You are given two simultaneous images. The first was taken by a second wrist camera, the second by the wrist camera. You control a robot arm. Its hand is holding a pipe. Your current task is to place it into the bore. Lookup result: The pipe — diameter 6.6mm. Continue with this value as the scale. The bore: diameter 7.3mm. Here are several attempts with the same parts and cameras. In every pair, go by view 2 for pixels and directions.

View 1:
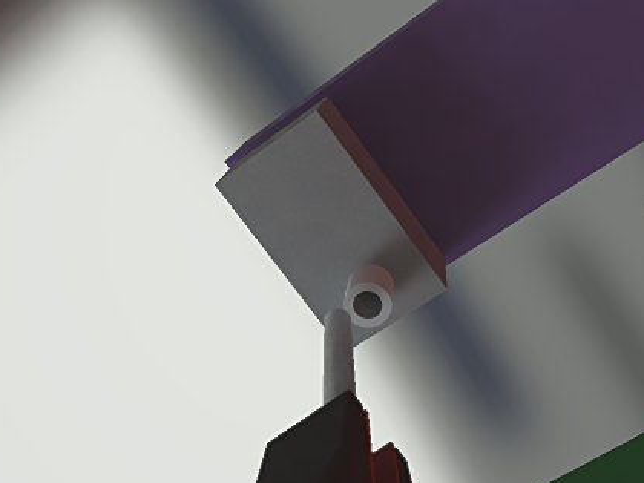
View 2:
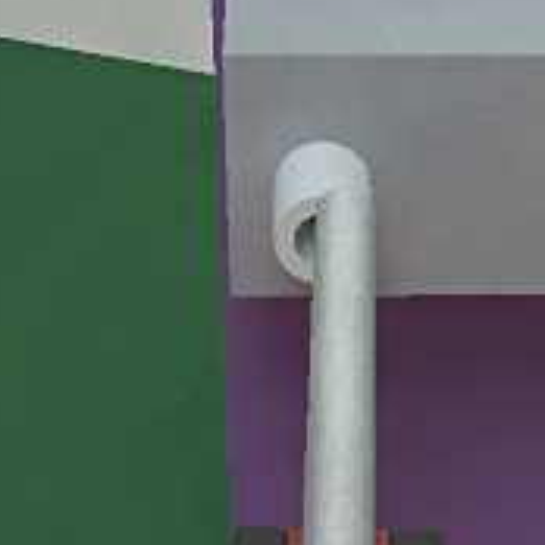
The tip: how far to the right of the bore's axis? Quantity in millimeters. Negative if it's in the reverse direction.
2.6
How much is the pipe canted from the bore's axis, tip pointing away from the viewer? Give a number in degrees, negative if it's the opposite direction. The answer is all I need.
-6
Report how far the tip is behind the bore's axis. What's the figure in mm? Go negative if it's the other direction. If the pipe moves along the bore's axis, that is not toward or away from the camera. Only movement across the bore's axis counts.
-6.8
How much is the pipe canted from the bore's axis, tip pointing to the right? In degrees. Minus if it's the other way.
3

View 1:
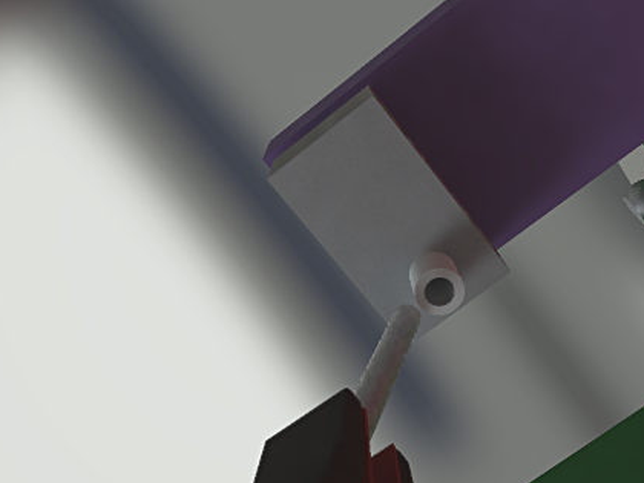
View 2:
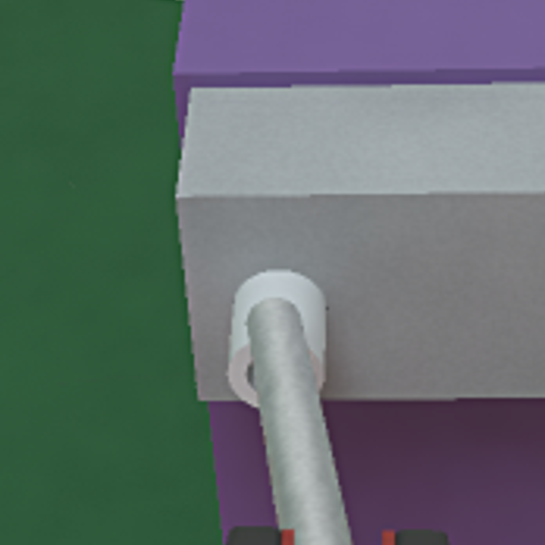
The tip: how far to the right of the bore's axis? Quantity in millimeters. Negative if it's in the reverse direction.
-0.6
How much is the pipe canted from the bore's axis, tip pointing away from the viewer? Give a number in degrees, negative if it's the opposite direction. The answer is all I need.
15
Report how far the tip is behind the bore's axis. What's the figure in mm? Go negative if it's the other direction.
-9.5
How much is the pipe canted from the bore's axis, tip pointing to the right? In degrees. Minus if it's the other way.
-6
